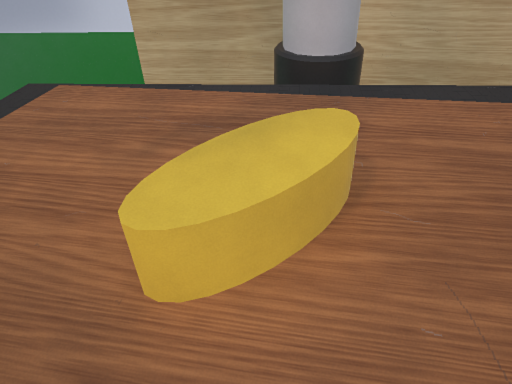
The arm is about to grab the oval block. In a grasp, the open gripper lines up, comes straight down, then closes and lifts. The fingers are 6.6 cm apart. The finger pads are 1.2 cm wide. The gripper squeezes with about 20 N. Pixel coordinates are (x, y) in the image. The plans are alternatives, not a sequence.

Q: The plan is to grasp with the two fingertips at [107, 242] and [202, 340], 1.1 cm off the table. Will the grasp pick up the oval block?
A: No

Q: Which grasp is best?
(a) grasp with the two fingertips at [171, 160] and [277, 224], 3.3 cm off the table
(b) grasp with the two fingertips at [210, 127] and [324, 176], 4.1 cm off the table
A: (a)

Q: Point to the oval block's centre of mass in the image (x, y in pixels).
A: [259, 190]

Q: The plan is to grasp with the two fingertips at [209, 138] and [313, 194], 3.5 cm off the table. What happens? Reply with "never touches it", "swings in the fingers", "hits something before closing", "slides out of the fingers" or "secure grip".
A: secure grip

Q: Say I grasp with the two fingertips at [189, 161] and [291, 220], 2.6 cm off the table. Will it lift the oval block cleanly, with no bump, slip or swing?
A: Yes

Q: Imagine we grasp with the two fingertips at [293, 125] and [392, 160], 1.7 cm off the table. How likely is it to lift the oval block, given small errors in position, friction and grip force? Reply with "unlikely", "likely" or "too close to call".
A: unlikely
